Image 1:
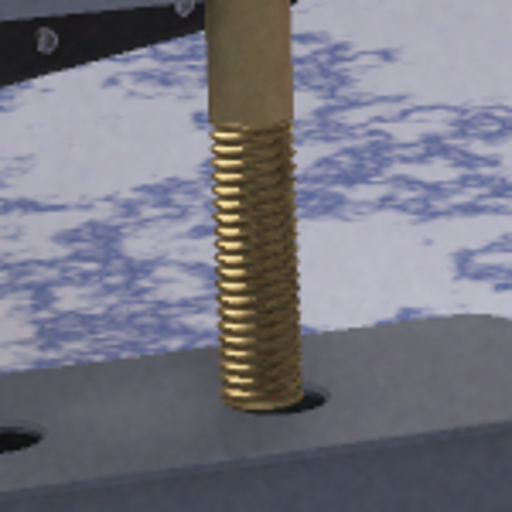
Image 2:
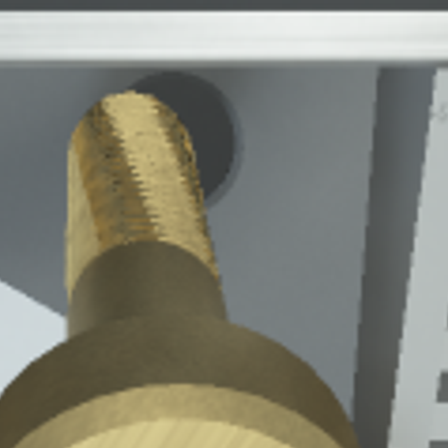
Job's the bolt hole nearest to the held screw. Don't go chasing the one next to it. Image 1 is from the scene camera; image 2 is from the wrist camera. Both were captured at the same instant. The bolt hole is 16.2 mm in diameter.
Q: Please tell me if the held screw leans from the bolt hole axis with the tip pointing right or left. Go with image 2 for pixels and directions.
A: left

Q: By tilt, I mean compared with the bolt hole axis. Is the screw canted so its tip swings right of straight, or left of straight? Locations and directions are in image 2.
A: Left

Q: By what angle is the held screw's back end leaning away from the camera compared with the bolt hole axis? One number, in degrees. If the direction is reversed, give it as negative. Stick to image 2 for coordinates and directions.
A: 0

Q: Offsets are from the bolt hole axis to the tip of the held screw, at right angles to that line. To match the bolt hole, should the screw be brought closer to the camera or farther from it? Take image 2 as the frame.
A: Closer

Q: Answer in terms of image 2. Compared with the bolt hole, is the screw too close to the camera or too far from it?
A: Too far

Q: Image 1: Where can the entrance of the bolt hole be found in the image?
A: (281, 398)

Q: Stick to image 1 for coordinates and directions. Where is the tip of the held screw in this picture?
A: (261, 399)

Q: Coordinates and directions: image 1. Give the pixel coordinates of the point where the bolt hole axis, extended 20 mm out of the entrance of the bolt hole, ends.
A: (274, 296)

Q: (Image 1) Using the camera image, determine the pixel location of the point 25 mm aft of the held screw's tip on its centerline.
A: (257, 269)

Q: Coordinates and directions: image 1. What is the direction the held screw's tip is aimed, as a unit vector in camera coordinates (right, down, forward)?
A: [0.03, 0.96, 0.26]

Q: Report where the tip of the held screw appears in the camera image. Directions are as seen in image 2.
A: (129, 155)

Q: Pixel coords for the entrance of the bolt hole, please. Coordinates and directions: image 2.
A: (172, 148)

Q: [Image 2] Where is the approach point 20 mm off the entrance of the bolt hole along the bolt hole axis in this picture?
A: (172, 199)

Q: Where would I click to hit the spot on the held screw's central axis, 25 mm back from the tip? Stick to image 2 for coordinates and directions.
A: (136, 220)

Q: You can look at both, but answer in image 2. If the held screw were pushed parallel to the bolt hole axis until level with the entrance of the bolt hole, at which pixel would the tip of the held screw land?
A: (130, 152)

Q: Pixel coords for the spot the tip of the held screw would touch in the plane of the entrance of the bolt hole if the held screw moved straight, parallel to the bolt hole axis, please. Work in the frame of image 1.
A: (262, 406)
